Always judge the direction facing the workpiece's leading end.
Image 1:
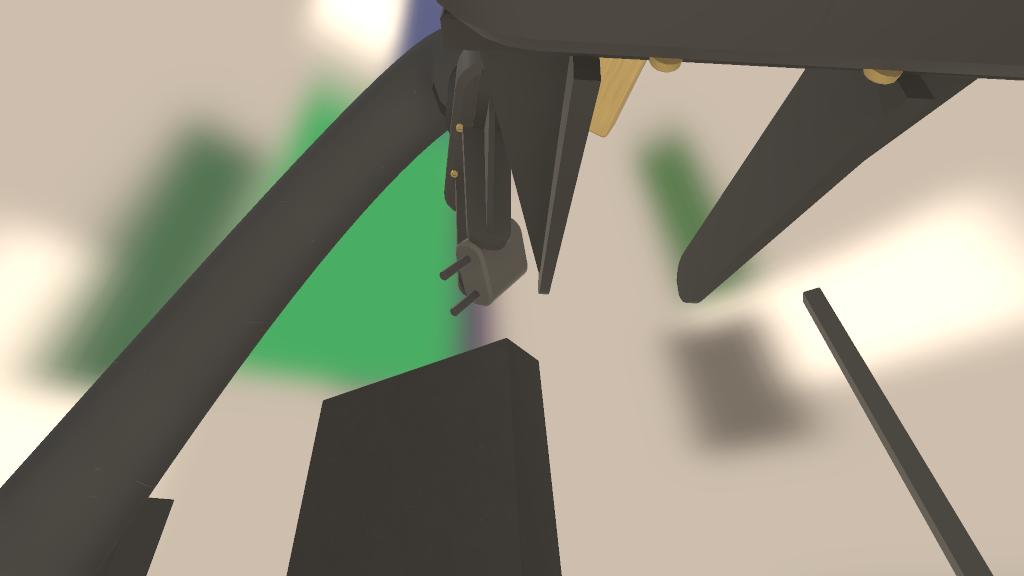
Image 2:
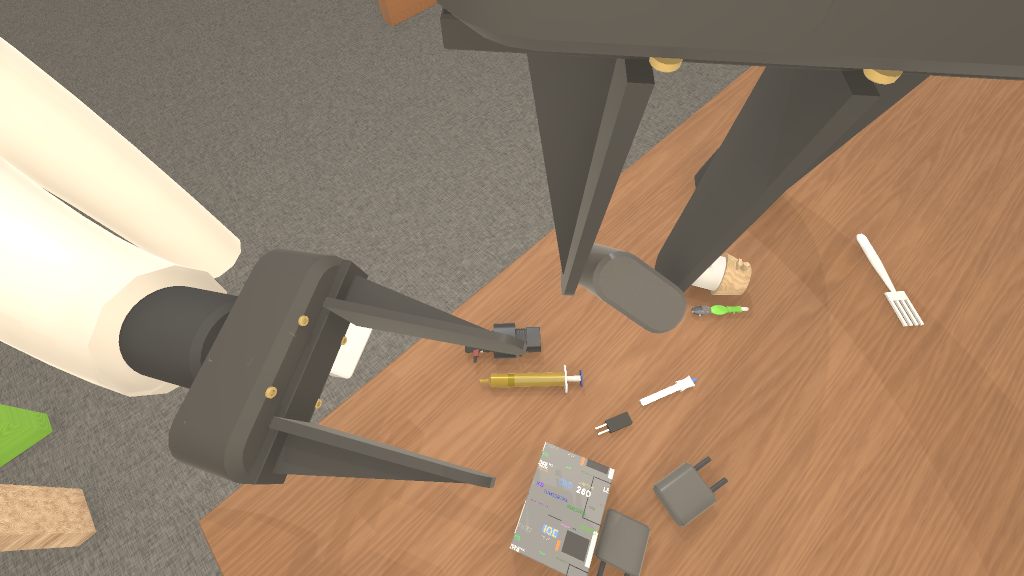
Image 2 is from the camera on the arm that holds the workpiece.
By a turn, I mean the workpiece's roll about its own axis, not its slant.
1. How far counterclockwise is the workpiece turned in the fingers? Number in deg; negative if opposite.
31
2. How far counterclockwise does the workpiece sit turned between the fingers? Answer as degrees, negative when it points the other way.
31
